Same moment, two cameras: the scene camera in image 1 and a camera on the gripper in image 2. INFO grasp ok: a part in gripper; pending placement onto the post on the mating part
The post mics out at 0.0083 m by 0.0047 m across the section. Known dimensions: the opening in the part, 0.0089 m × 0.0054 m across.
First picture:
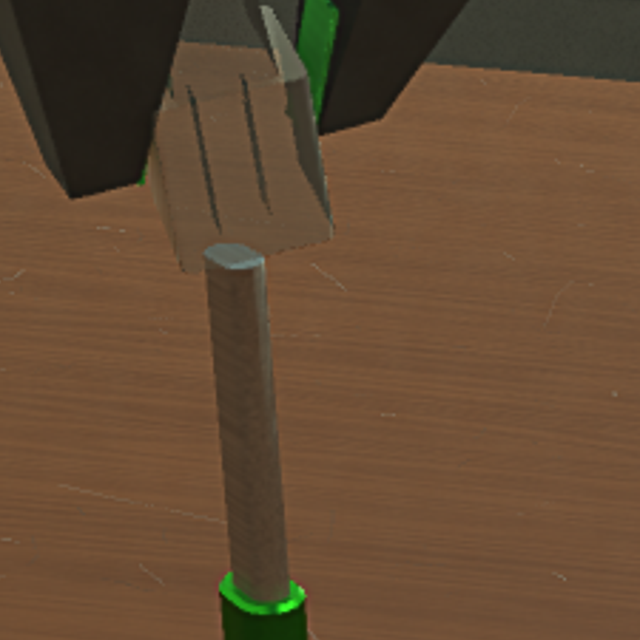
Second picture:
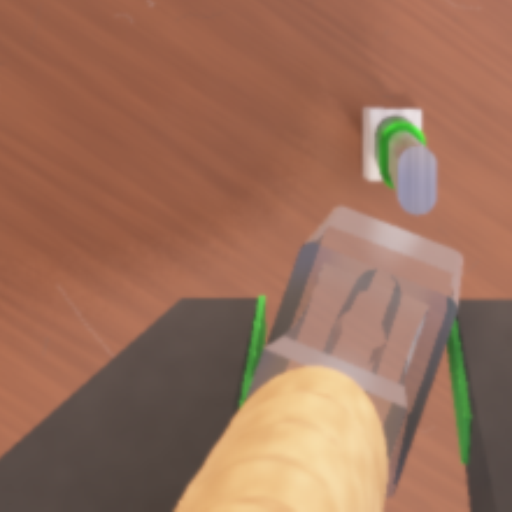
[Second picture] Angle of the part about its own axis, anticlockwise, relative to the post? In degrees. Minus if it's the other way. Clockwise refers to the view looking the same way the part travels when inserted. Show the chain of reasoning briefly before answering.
Across its leading end, its midline runs from (307, 283) to (437, 336)
Matched to the post, that would run from (302, 306) to (441, 312)
So it's rolled about 19° clockwise
Final answer: -19
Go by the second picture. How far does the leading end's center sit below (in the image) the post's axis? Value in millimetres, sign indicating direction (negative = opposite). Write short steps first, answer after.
Leading end at (371, 309), post at (417, 180)
Gap along the axis ≈ 9.6 mm
Pushed straight on, it lands at (370, 290)
Its miss has a component of 109.7 px toward the bottom of the picture
Scale that way ≈ 8.46 px/mm
Offset = 109.7 / 8.46 = 13.0 mm
Final answer: 13.0
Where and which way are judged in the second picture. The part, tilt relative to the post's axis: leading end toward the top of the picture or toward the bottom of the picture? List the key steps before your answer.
Leading end at (371, 309)
30 mm back along its center line: (322, 426)
If it were straight, that would be at (376, 402)
The difference has a component of 25.3 px toward the bottom of the picture
At about 13.65 px/mm, that's 25.3 / 13.65 = 1.9 mm
Its rear end leans asin(1.9 / 30) = 4° that way, so its leading end points toward the top of the picture
Final answer: up
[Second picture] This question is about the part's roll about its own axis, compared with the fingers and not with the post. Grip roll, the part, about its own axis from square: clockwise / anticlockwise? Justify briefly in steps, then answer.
Across its leading end, its midline runs from (307, 283) to (437, 336)
Square in the fingers, that would run from (302, 306) to (441, 312)
So it's rolled about 19° clockwise
Final answer: clockwise
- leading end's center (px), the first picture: (241, 216)
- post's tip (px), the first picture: (233, 255)
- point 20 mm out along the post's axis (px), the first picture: (218, 76)
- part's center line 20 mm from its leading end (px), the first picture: (207, 36)
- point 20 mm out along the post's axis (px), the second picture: (429, 200)
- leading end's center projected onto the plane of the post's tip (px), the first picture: (249, 305)
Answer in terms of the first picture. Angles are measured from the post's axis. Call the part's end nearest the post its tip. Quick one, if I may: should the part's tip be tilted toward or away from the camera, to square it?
Toward
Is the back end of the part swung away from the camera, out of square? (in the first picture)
No
